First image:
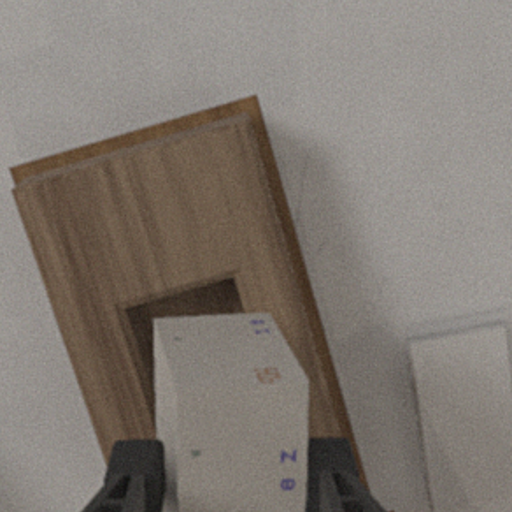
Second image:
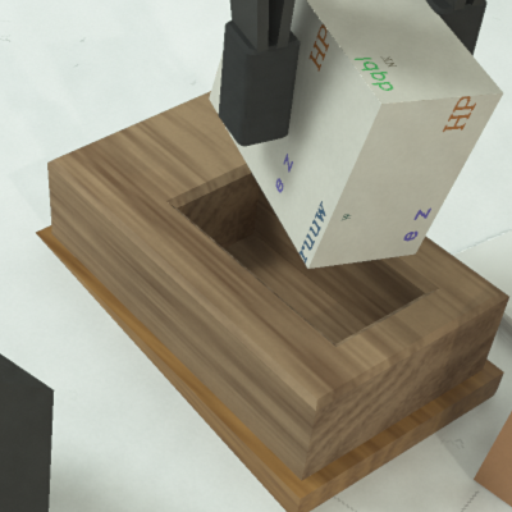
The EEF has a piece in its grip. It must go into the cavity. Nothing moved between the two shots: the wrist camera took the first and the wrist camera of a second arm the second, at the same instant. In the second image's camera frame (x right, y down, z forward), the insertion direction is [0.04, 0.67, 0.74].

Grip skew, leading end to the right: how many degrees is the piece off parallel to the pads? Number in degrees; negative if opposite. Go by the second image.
-9
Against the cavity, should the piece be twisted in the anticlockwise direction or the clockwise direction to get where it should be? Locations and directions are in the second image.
anticlockwise
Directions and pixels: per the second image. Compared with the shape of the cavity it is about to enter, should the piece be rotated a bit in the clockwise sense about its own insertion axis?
No
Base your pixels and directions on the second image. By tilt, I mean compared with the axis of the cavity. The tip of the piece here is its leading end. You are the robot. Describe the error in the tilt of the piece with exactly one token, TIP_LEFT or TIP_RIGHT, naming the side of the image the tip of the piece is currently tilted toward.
TIP_LEFT
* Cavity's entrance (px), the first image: (214, 404)
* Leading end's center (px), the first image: (212, 431)
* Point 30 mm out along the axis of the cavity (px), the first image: (212, 462)
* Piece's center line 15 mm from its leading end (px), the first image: (227, 470)
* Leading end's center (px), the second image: (306, 172)
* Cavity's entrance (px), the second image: (296, 242)
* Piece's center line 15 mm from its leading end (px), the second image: (338, 95)
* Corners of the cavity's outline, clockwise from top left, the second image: (177, 202), (262, 161), (427, 287), (336, 338)
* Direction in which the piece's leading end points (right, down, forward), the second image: [-0.13, 0.62, 0.77]
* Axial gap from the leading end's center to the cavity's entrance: 14.8 mm
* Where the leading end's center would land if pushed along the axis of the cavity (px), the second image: (295, 242)
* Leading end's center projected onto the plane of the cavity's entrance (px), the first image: (213, 405)
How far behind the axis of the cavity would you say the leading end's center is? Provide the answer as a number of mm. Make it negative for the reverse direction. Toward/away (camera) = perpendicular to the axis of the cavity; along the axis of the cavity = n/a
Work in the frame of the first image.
0.0
